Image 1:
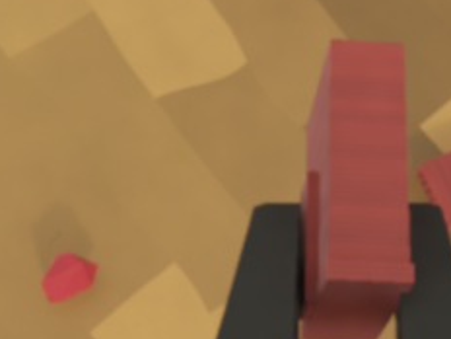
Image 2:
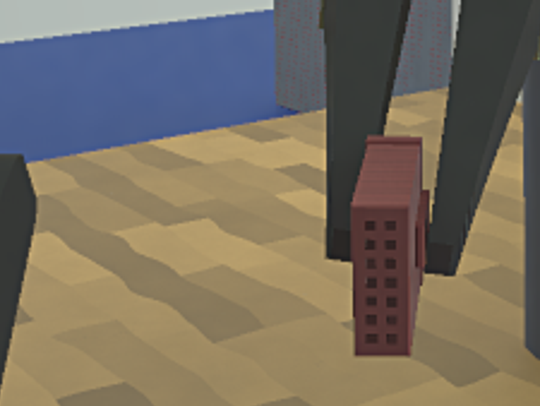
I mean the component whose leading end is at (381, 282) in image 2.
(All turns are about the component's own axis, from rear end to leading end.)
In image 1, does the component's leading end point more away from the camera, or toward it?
away
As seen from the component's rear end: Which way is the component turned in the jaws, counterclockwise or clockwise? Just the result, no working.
clockwise
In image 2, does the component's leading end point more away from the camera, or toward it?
toward
